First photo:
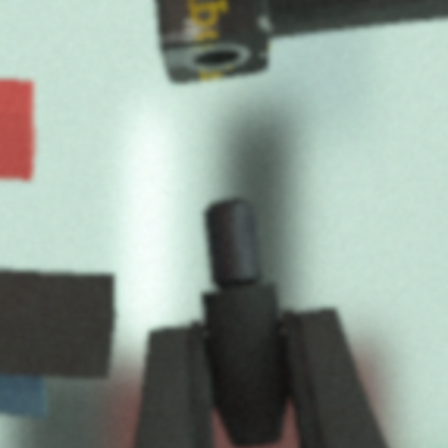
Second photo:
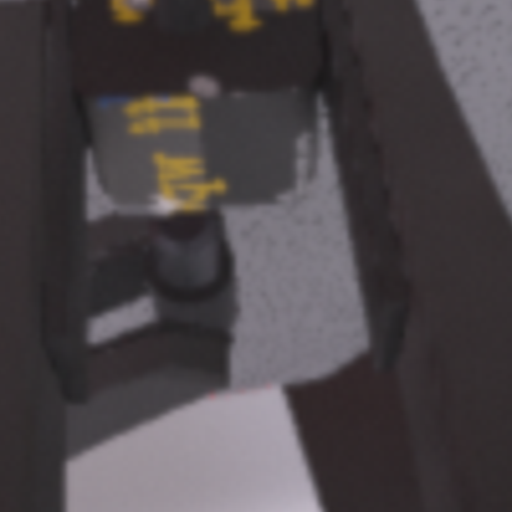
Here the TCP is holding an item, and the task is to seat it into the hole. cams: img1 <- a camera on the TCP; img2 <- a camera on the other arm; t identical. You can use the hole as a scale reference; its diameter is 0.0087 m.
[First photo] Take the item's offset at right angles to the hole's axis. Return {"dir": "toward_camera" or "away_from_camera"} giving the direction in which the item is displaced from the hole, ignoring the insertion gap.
{"dir": "toward_camera"}
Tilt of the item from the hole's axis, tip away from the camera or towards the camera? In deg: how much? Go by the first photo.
0 deg
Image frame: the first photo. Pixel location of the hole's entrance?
(216, 58)
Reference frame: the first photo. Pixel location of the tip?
(227, 201)
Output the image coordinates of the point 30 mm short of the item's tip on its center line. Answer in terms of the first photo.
(250, 387)
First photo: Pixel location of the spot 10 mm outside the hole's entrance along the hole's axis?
(224, 112)
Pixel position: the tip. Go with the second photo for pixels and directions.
(182, 222)
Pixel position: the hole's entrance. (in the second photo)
(198, 131)
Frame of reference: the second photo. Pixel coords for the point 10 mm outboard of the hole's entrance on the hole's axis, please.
(203, 173)
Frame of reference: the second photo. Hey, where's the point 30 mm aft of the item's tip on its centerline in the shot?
(196, 305)
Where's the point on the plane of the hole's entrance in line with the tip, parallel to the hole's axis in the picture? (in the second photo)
(164, 122)
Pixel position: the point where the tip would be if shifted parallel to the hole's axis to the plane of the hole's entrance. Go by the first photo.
(208, 51)
